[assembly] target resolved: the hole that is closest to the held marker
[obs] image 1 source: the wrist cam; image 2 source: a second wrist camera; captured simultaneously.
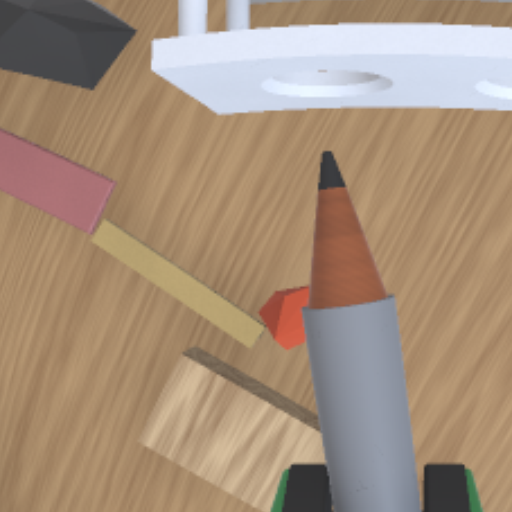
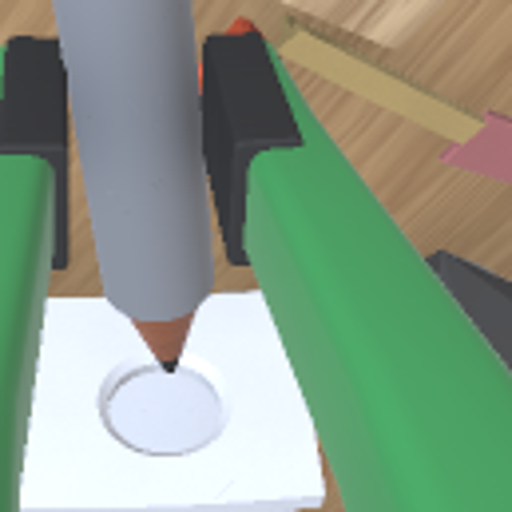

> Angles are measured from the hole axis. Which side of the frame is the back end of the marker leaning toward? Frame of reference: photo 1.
Right
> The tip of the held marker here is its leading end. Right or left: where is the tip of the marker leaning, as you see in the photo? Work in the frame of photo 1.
left
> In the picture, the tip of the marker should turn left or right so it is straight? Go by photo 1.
right
